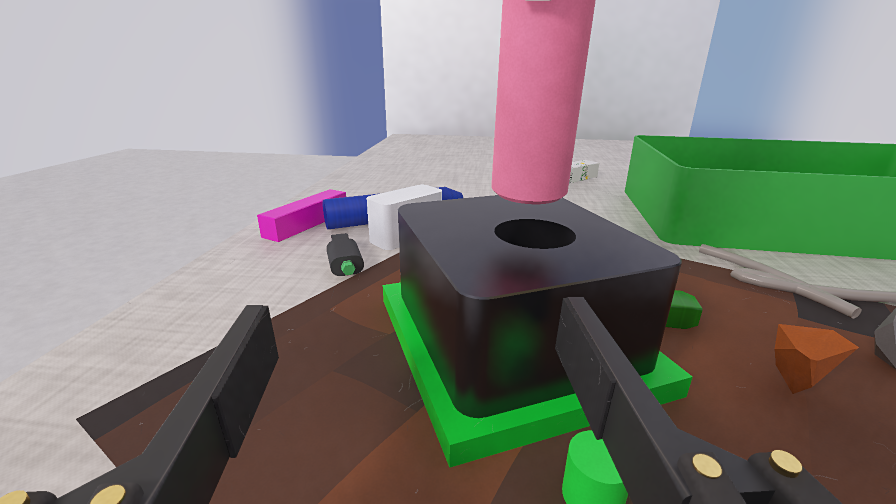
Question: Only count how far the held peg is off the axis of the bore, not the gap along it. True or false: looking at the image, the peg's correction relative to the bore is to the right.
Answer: True
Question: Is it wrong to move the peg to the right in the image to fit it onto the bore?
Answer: No
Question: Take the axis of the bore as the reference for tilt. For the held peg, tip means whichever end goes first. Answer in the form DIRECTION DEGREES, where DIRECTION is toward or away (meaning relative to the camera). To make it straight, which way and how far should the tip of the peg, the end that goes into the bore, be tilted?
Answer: toward 3
